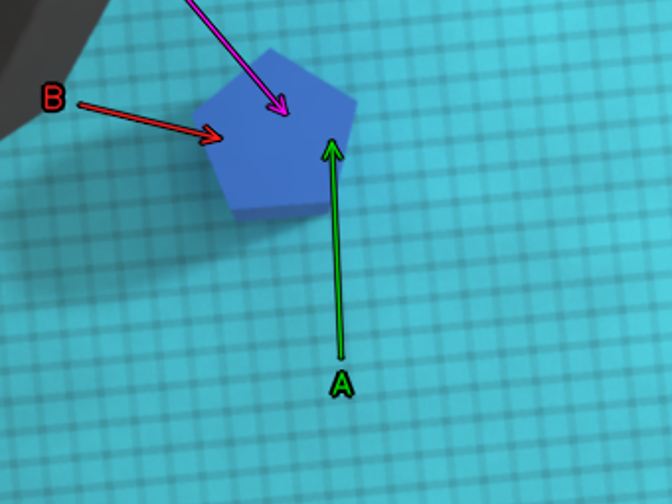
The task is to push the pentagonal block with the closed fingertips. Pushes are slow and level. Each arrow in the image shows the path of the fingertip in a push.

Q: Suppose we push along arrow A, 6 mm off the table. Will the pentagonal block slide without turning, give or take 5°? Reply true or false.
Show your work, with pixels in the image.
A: The push goes from (341, 357) to (331, 142).
In the image, it goes mostly up.
The center of mass is at (277, 145). Projected to the push's height, it's at (277, 152).
The push's line passes right of the center of mass.
Pushing up, right of the center of mass, turns it counterclockwise.
Answer: false
